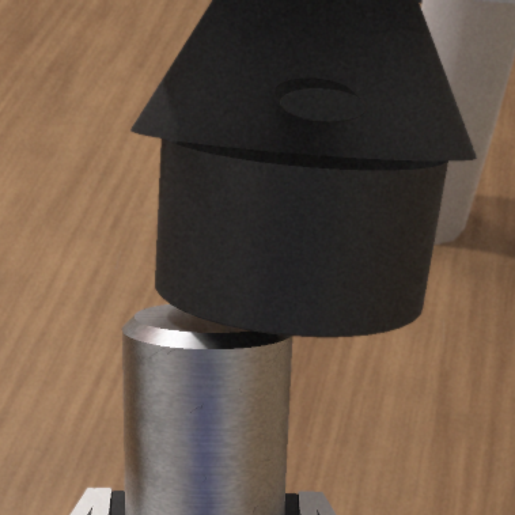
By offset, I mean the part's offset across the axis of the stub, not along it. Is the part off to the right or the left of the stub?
It's off to the right.
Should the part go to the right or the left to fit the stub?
It should go to the left.
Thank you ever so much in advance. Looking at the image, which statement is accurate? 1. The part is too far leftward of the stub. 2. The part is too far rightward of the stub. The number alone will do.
2
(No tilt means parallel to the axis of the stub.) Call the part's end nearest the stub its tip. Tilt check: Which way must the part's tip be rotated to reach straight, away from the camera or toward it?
The tip must be rotated 6° toward the camera.
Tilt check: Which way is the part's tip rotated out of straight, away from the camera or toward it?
The tip is rotated 6° away from the camera.
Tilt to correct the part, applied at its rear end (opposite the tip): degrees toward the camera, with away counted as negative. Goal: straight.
-6°
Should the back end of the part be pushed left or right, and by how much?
Left, 3°
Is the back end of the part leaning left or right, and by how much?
Right, 3°
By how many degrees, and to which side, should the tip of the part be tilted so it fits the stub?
3° to the right
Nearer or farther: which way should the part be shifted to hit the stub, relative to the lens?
Nearer
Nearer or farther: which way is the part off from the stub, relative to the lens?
Farther
